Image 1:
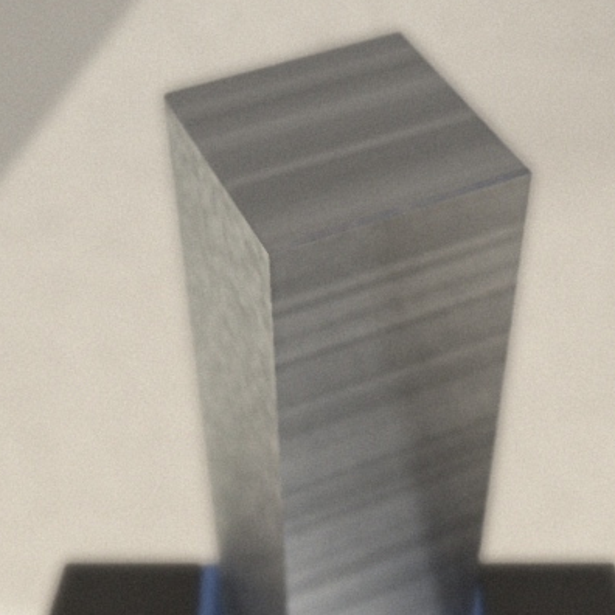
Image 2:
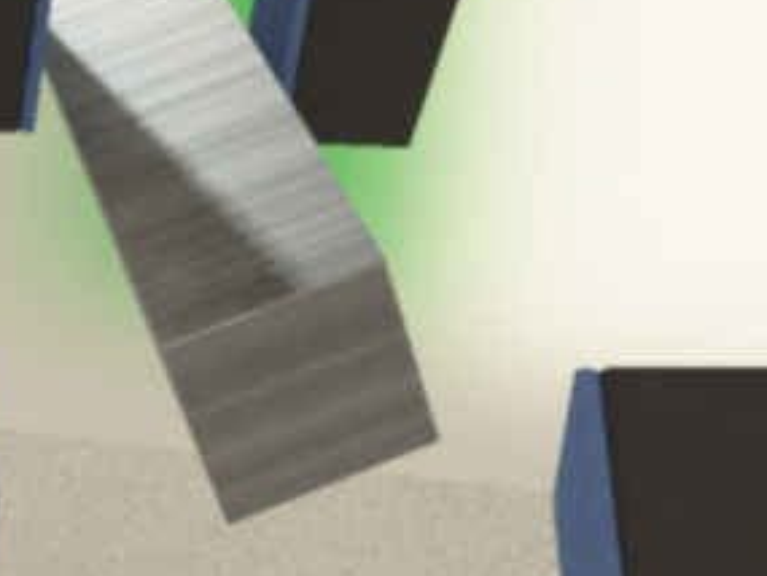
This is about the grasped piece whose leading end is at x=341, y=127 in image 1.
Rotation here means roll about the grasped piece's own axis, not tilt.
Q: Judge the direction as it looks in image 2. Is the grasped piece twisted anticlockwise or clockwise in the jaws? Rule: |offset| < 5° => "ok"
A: Anticlockwise

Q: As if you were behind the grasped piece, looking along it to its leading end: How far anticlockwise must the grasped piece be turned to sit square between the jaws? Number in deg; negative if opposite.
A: 26

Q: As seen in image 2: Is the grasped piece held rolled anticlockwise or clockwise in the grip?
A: Anticlockwise

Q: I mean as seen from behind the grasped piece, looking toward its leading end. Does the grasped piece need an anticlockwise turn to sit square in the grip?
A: Yes
